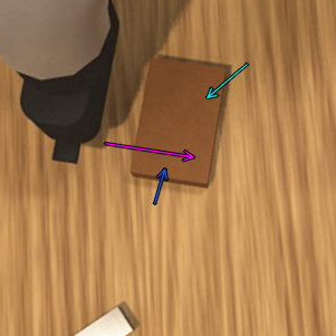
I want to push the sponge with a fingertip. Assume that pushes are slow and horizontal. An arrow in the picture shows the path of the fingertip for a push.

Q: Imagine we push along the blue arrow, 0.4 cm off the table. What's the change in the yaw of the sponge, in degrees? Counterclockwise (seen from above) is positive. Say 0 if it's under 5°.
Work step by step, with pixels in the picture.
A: The push goes from (154, 203) to (164, 169).
In the picture, it goes mostly up.
The center of mass is at (179, 123).
The push's line passes through the center of mass.
Pushing up, through the center of mass, slides it with almost no turn.
Answer: 0
